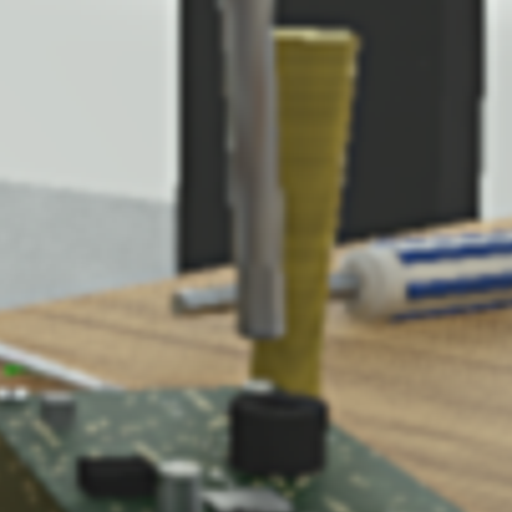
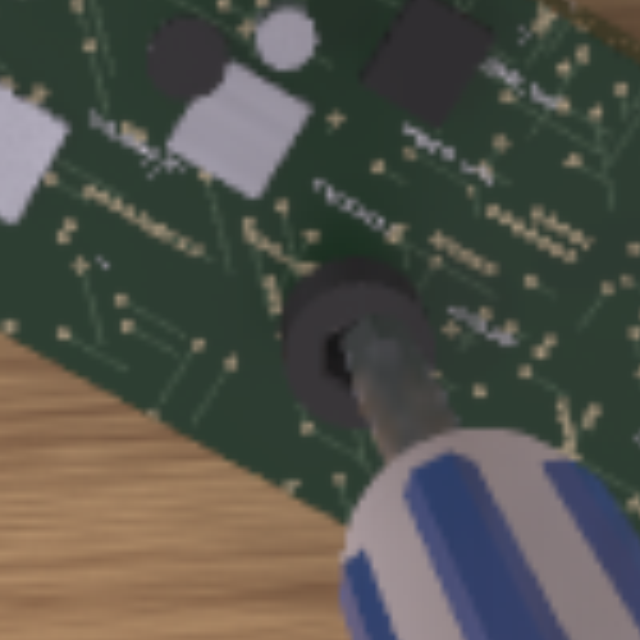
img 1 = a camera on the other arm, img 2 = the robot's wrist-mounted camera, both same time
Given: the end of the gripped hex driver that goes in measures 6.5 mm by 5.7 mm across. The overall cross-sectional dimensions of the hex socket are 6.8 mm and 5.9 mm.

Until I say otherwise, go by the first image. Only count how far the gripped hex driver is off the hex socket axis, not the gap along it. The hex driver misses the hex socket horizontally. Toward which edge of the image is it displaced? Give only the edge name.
left
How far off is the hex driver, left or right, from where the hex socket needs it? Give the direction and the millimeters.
3.0 mm left
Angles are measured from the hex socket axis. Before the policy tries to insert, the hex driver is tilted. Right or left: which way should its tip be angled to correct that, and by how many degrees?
Left, 4 degrees
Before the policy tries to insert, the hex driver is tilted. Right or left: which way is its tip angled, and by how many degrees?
Right, 4 degrees
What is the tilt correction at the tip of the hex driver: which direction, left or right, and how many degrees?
Left, 4°
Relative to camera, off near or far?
Near
